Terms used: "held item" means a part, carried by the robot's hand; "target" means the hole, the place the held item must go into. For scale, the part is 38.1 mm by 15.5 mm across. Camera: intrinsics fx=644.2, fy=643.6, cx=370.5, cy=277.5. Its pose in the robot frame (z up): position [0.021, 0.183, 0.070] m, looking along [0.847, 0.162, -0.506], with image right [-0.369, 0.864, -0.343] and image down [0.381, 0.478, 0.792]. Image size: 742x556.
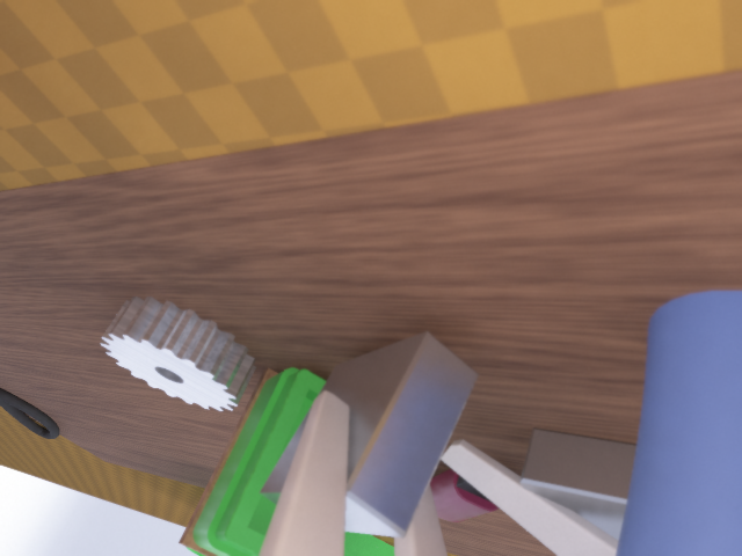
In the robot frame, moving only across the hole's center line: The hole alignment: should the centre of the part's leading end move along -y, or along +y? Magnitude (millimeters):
+y, 4.6 mm
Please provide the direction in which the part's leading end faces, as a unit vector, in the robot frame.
[0.99, -0.15, -0.03]
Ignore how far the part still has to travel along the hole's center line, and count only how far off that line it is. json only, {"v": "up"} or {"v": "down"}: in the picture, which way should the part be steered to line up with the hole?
{"v": "down"}
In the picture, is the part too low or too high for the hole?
It's too high in the picture.
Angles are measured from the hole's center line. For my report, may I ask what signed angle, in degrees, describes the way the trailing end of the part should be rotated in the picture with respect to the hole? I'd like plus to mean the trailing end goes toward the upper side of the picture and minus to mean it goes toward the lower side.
+2.3°
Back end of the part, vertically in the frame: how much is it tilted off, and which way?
2.3°, down
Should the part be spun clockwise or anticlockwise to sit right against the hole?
anticlockwise
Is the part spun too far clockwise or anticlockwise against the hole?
clockwise
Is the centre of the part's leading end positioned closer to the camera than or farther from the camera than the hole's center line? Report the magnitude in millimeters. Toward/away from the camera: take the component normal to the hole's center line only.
Closer, 1.5 mm
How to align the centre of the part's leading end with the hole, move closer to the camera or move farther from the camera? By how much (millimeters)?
Farther, 1.5 mm
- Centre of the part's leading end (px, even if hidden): (321, 442)
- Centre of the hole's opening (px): (307, 468)
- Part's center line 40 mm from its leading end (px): (403, 430)
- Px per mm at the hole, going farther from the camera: 3.4
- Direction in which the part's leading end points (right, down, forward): [-0.49, 0.28, 0.83]
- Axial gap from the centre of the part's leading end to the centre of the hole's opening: 15.3 mm
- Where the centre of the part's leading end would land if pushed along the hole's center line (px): (298, 448)
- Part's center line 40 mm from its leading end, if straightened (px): (402, 422)
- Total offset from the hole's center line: 6.0 mm
